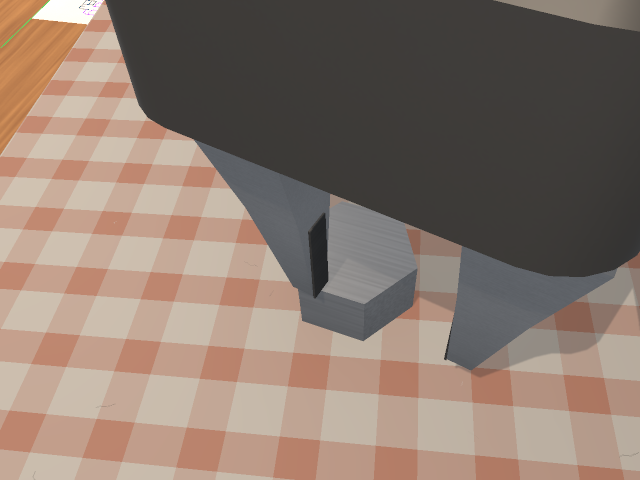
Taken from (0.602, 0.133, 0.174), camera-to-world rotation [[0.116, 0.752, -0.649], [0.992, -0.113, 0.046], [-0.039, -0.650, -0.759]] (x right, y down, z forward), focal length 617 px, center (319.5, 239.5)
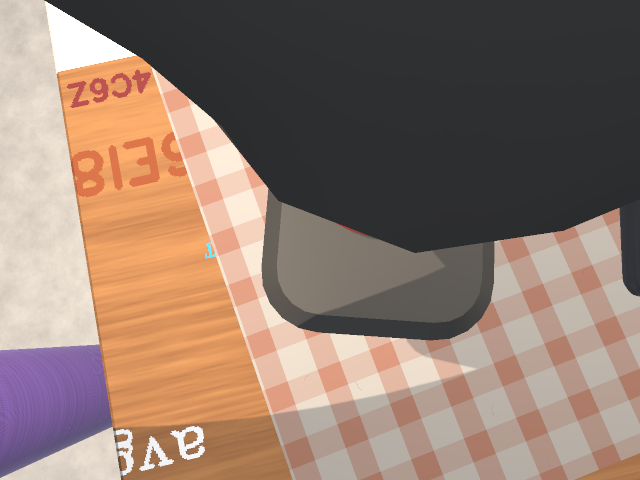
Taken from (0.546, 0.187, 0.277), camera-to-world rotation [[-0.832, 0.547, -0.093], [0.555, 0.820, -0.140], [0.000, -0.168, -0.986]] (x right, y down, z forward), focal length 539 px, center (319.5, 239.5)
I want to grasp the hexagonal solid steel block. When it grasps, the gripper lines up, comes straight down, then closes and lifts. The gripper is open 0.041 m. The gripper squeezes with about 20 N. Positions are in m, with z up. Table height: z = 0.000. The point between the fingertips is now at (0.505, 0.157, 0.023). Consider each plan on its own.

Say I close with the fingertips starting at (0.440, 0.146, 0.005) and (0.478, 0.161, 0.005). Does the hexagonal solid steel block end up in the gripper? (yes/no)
no

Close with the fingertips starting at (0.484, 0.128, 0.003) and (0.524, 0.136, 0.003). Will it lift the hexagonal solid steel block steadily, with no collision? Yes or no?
No
